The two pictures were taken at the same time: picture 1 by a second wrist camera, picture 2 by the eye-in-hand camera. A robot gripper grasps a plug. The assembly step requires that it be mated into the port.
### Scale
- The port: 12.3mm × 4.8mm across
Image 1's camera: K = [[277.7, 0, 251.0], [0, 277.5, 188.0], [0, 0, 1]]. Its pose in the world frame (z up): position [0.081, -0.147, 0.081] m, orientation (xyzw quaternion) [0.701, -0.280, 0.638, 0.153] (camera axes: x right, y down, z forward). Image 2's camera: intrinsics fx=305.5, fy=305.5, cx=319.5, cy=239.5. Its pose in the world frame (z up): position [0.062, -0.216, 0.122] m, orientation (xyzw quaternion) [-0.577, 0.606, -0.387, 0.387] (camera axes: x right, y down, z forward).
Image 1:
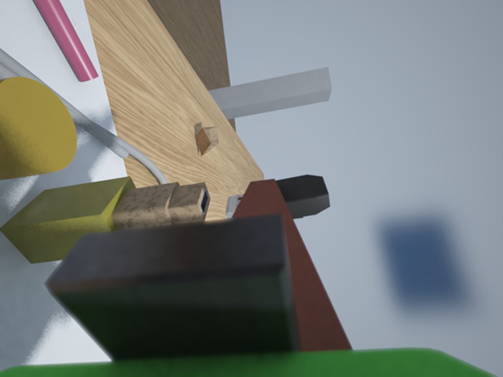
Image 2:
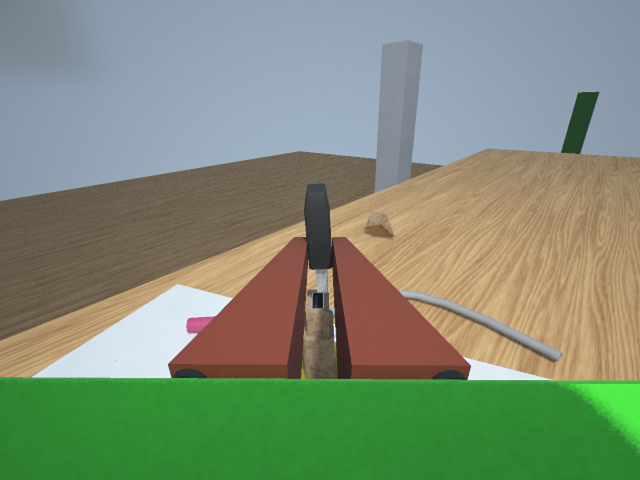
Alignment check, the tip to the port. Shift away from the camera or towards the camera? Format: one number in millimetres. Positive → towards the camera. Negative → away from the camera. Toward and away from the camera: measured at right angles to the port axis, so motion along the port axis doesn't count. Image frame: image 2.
-4.5
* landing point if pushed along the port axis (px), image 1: [204, 211]
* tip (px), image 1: [228, 208]
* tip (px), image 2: [322, 285]
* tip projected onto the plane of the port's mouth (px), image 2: [323, 306]
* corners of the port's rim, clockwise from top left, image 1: [205, 189], [208, 197], [203, 214], [200, 205]
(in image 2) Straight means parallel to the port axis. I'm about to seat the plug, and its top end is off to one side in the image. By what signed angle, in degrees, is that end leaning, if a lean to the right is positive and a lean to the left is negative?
-2°
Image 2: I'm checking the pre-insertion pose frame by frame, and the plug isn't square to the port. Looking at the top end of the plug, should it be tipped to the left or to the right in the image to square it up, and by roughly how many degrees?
To the right, about 2°
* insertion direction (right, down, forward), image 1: [-0.98, 0.14, 0.14]
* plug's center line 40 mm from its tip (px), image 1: [322, 191]
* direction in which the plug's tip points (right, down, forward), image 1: [-0.97, 0.18, 0.15]
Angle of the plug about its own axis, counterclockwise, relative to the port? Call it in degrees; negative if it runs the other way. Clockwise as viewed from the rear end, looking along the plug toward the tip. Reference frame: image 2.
0
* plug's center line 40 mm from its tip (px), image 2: [316, 192]
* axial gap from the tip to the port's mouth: 10.7 mm
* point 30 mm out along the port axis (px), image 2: [316, 238]
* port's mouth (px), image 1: [204, 201]
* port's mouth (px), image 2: [317, 300]
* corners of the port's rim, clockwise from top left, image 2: [312, 292], [323, 292], [323, 308], [312, 308]
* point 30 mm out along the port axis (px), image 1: [271, 191]
